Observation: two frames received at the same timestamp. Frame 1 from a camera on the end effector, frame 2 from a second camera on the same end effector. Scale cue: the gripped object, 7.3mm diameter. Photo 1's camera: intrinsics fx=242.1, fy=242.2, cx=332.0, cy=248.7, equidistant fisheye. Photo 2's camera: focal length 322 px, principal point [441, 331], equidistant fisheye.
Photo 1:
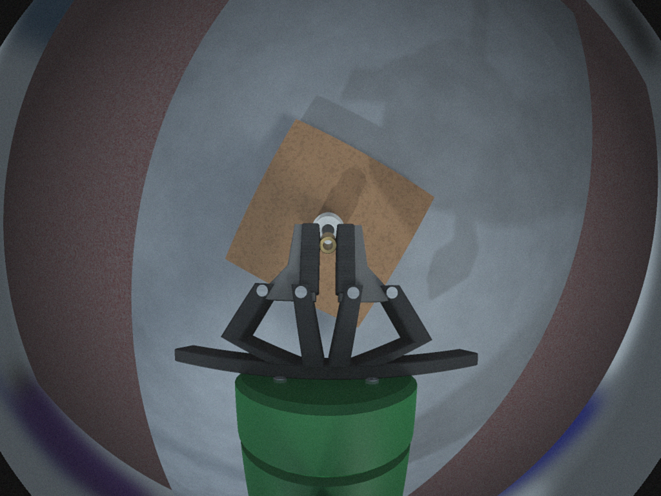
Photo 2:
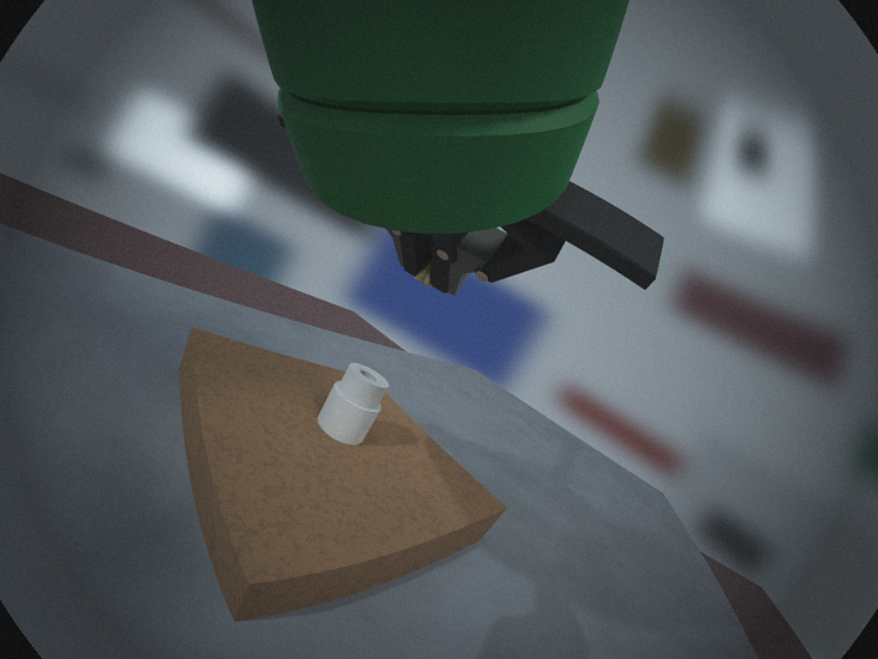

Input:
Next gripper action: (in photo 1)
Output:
It's lined up and straight, so push it straight in.
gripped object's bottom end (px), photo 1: [328, 239]
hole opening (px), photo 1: [328, 230]
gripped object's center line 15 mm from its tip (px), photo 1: [327, 244]
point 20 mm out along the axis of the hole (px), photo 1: [328, 233]
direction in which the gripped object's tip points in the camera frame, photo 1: [-0.02, -0.18, 0.98]
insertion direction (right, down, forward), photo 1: [-0.02, -0.18, 0.98]
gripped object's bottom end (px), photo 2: [422, 282]
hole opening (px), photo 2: [369, 375]
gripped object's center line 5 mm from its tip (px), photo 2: [428, 272]
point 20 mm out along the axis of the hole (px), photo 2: [392, 334]
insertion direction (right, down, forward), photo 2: [-0.51, 0.86, 0.07]
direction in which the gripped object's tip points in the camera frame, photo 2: [-0.51, 0.86, 0.07]
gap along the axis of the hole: 45.0 mm
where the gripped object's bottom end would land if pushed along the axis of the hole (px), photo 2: [369, 375]
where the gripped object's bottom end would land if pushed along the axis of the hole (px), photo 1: [328, 230]

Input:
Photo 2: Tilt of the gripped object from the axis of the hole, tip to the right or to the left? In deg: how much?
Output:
0°
